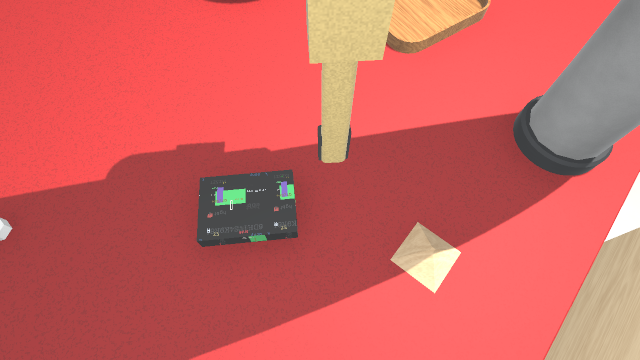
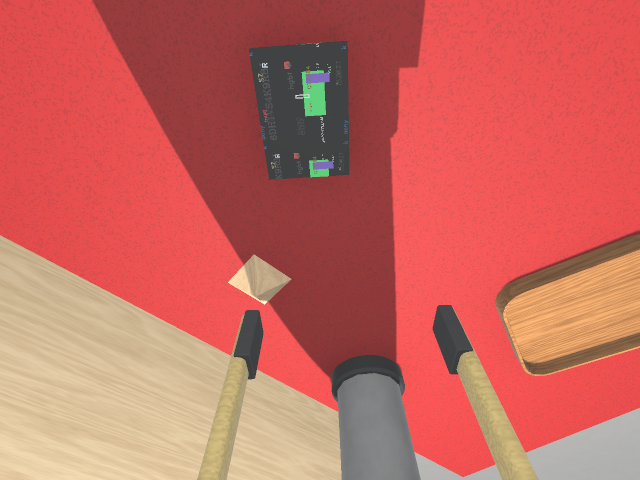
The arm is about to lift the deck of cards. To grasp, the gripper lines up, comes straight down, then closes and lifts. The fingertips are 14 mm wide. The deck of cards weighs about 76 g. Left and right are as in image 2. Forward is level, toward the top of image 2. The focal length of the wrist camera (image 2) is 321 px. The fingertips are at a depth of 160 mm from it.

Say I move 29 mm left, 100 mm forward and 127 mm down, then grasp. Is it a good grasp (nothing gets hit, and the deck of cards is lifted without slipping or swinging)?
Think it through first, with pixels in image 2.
Open fingertips: (233, 72) and (362, 67)
Their height above the table: 11 mm
Way in: clear.
The fingers overlap it by 7 mm from their tips.
Width at the pads: 62 mm
Once gripped, the pads press on it head-on.
Weight: about 76 g
Center of mass: (304, 115), 29 mm horizontally from the middle of where it's gripped
The pads can hold that.
Answer: Yes.
